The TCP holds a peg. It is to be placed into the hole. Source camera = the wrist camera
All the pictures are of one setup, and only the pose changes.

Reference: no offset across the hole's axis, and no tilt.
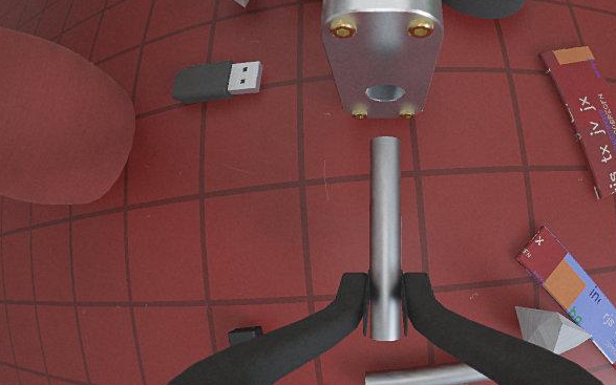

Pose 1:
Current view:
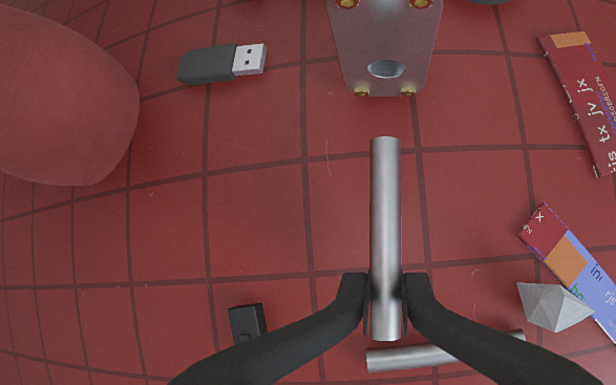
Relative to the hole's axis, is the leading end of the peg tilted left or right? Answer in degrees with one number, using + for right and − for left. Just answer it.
0

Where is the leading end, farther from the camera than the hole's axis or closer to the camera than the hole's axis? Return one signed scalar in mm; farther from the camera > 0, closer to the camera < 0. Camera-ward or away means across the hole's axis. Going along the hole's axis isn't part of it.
0

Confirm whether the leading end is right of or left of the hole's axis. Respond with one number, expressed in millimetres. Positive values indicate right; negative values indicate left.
0
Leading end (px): (385, 141)

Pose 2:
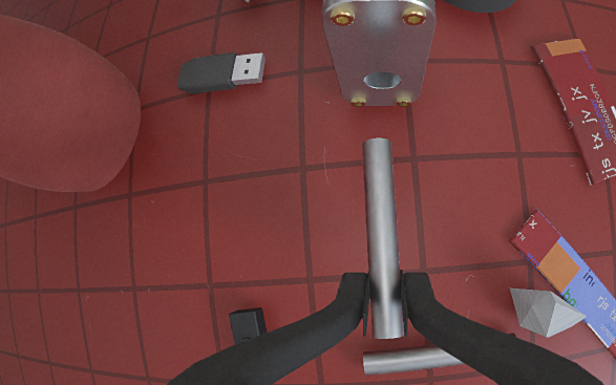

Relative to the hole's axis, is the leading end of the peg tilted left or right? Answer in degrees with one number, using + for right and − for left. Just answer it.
-3

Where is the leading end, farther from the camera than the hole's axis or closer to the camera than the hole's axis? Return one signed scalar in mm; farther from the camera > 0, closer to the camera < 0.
0

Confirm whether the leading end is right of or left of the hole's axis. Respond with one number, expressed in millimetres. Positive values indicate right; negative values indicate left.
-2
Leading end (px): (376, 143)

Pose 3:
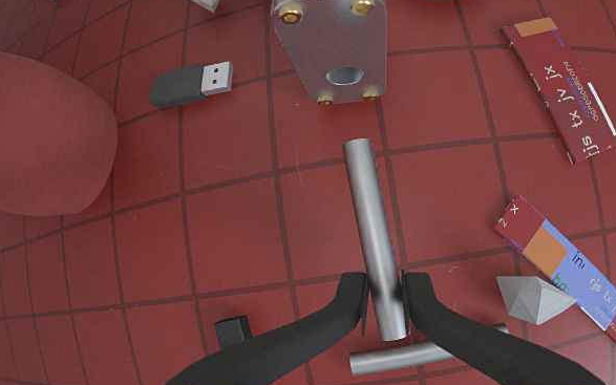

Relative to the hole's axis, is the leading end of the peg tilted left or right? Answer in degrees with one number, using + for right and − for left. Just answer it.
-7

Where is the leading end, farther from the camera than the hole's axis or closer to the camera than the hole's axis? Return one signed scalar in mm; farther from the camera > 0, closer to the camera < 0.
-2

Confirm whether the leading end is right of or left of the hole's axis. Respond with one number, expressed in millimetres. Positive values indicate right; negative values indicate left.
2
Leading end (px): (356, 144)

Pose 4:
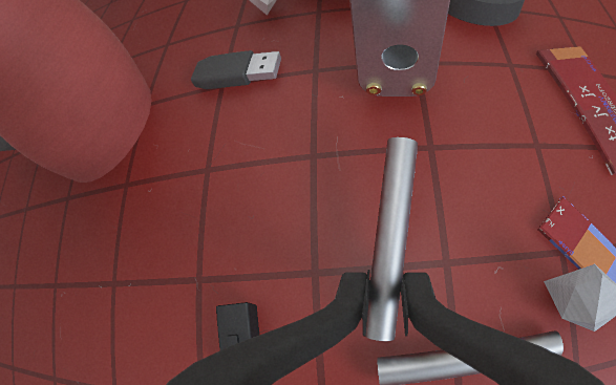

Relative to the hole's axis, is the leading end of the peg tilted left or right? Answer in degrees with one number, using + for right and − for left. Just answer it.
8

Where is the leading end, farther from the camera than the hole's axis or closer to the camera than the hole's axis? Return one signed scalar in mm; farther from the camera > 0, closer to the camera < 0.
5

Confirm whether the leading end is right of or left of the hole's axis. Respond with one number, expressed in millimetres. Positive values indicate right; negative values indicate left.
0
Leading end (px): (402, 142)

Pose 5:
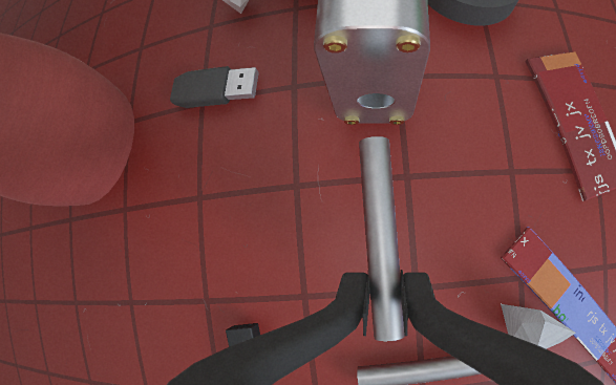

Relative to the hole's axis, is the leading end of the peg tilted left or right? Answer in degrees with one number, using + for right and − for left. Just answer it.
-5

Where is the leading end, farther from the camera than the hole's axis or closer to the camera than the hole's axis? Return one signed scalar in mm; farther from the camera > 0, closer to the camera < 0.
-6

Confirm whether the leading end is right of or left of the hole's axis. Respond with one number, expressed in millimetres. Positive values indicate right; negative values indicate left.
0
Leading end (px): (374, 141)

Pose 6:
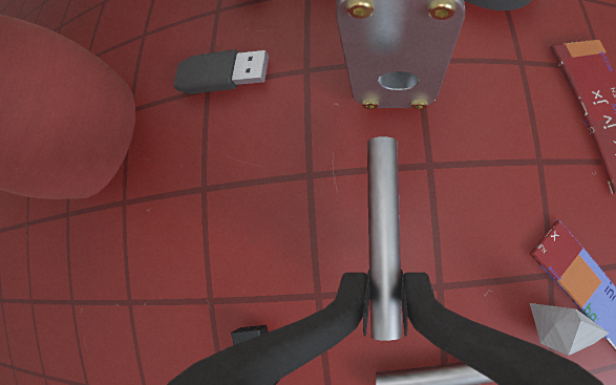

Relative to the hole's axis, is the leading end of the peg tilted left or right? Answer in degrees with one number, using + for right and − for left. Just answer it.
-1

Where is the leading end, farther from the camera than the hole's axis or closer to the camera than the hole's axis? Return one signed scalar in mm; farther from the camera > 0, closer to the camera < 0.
6

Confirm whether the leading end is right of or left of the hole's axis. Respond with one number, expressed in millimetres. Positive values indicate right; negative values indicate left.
-5
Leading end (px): (382, 141)

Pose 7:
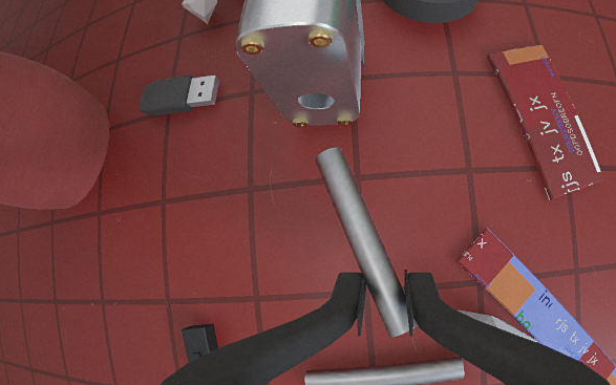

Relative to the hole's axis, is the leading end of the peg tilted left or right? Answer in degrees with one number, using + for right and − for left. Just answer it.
-22

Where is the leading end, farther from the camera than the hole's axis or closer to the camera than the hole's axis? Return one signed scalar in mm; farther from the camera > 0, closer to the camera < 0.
0

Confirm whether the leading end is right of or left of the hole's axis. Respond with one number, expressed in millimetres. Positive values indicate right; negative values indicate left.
5
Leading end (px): (328, 155)
